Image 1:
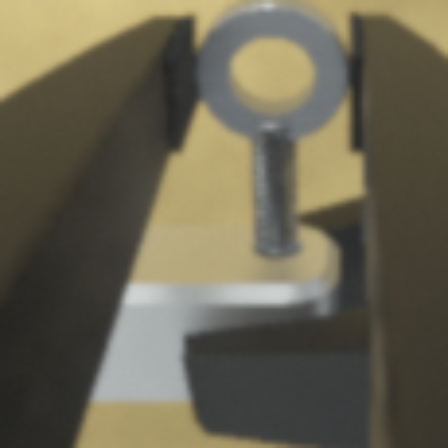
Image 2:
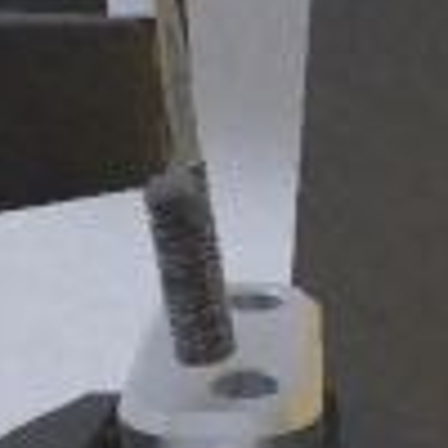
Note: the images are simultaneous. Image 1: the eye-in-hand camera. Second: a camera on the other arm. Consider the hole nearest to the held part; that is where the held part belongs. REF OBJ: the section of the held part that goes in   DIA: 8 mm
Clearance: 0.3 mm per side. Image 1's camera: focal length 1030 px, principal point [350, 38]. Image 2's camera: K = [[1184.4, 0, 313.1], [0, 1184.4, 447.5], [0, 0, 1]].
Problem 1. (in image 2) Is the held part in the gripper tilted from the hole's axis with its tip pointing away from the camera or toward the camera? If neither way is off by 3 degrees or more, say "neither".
neither

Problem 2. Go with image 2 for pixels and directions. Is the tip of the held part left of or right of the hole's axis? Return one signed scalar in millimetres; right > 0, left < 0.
-5

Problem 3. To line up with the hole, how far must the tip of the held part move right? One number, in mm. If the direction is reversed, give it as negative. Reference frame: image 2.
5

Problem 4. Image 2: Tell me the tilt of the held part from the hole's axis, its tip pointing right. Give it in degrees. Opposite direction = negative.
7
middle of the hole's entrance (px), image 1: [277, 245]
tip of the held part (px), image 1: [276, 239]
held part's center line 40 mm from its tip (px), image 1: [272, 26]
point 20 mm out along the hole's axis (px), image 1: [275, 140]
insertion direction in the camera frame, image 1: [0.00, 0.96, 0.29]
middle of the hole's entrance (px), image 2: [244, 381]
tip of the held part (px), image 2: [206, 355]
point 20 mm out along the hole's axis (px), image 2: [239, 224]
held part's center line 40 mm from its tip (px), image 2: [143, 13]
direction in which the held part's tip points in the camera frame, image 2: [0.13, 0.87, 0.47]
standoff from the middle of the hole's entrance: 4 mm
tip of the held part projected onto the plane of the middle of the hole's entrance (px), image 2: [207, 382]
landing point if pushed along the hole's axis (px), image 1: [276, 258]

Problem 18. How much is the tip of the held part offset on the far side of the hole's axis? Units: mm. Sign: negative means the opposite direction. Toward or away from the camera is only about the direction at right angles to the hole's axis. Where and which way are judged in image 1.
-5

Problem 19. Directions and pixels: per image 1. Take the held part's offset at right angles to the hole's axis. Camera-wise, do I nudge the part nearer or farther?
farther
